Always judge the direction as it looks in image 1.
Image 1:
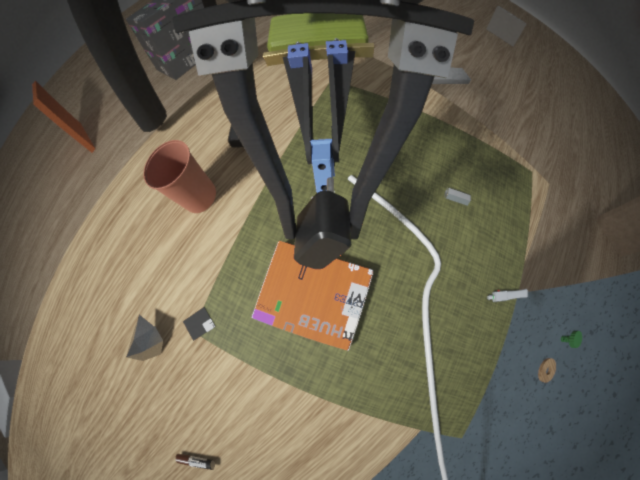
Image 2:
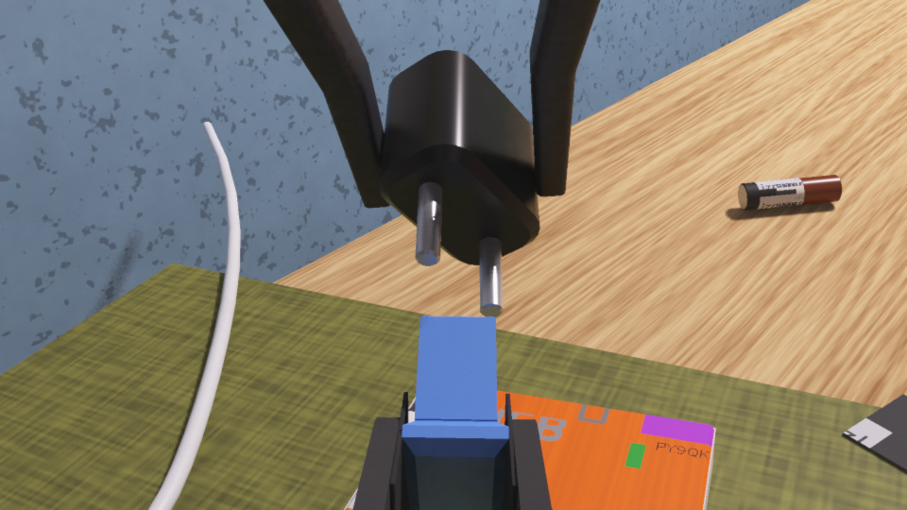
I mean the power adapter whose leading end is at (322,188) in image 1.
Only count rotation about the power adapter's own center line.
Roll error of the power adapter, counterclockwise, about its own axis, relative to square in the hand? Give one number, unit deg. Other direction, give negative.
-31
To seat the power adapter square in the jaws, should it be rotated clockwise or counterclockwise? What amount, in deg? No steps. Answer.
31° counterclockwise
